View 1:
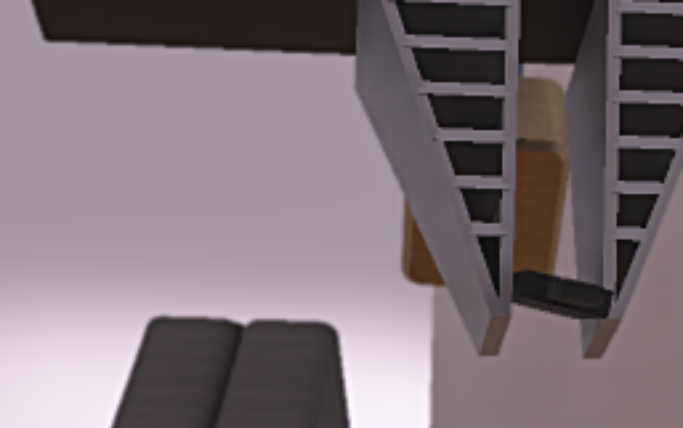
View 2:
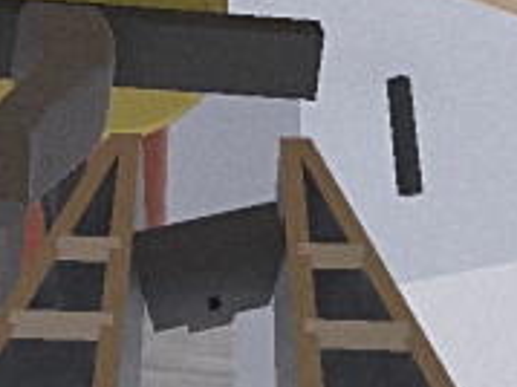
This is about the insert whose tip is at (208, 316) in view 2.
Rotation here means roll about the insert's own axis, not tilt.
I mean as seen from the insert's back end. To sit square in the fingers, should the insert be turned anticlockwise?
No

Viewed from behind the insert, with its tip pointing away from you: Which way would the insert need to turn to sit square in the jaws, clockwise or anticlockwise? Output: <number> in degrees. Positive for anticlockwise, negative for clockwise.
-12
